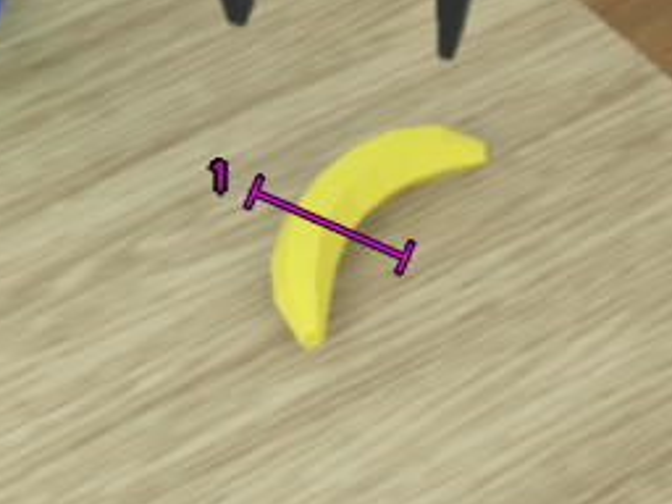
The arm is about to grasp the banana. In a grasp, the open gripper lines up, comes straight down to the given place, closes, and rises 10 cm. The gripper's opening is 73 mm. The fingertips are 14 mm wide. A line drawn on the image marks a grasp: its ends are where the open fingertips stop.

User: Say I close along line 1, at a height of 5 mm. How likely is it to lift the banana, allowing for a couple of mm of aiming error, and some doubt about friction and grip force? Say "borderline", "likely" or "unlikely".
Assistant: likely
